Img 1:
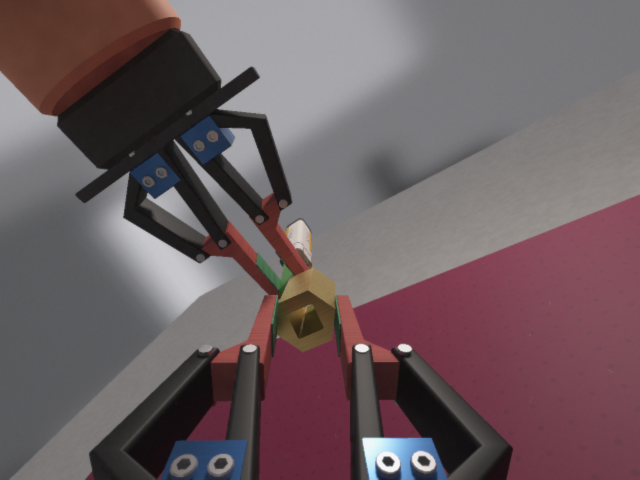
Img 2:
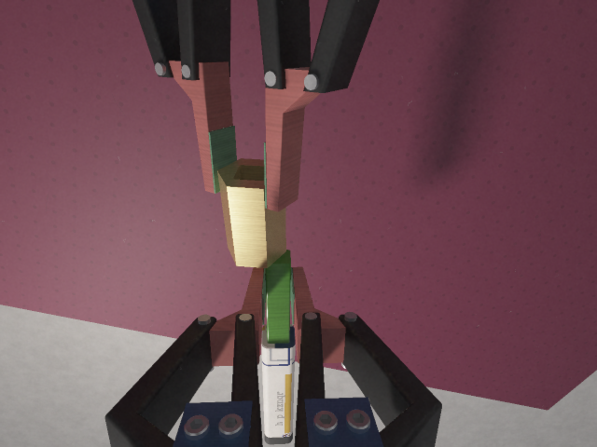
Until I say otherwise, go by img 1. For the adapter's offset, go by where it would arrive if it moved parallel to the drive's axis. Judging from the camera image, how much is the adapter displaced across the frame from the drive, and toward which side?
10.6 mm toward the right
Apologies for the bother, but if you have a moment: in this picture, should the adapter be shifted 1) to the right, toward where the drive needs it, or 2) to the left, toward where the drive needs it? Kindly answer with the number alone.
2
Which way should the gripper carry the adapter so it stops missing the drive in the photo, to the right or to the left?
It should carry it to the left.
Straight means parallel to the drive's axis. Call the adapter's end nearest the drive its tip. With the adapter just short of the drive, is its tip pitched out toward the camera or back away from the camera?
Back away from the camera
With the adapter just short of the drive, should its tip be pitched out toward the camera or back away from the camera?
Out toward the camera
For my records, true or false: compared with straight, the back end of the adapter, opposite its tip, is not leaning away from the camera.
True
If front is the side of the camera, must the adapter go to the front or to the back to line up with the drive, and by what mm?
To the back, 3.7 mm.
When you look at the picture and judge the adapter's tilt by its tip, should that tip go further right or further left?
The tip should go further left.
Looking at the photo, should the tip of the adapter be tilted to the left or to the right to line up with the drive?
To the left.
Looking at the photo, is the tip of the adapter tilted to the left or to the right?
To the right.
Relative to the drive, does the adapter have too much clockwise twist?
Yes.
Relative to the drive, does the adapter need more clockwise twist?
No.
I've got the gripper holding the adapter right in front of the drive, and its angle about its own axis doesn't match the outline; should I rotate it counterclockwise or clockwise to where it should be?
Rotate it 8° counterclockwise.
